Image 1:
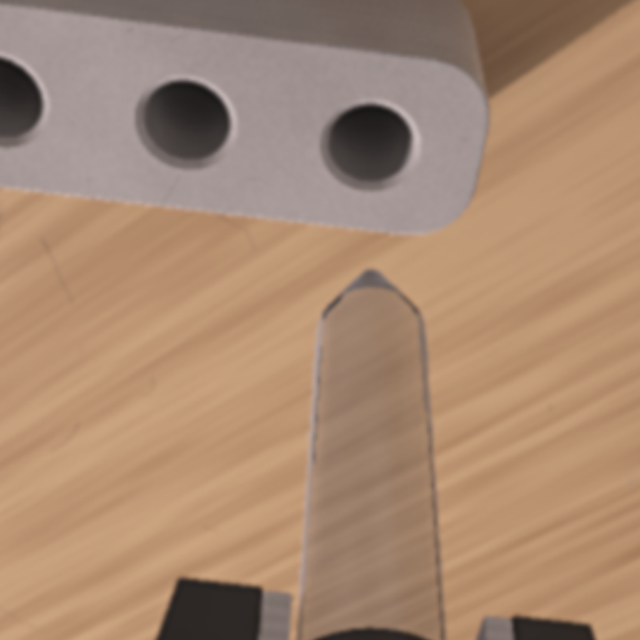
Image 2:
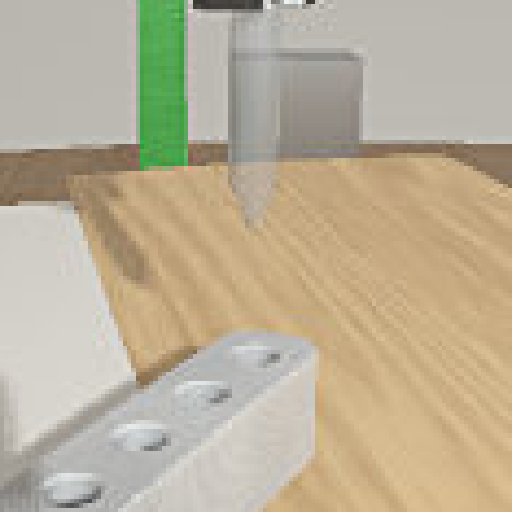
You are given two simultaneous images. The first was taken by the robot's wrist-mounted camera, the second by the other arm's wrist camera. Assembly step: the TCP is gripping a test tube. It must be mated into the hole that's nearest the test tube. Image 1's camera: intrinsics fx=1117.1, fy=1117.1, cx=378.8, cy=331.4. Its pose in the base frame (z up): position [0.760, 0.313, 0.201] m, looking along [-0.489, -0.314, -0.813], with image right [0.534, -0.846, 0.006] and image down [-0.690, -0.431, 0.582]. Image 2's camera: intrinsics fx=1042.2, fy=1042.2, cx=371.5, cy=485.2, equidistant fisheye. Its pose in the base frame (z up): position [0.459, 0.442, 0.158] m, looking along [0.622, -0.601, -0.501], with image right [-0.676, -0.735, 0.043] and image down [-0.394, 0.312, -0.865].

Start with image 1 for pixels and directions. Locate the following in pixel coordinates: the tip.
(371, 279)

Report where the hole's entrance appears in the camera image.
(370, 146)

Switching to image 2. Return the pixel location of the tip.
(253, 226)

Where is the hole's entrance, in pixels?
(254, 354)

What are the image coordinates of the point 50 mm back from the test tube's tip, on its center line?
(255, 52)

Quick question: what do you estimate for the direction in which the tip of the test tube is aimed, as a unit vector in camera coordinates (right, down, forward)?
[-0.04, 0.86, 0.50]

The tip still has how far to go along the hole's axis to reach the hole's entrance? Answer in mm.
40.0 mm

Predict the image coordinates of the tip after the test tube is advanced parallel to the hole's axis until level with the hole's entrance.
(254, 354)

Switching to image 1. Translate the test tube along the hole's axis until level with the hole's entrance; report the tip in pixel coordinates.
(371, 146)

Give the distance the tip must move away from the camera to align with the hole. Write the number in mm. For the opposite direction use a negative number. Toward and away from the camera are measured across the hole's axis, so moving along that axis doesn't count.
0.1
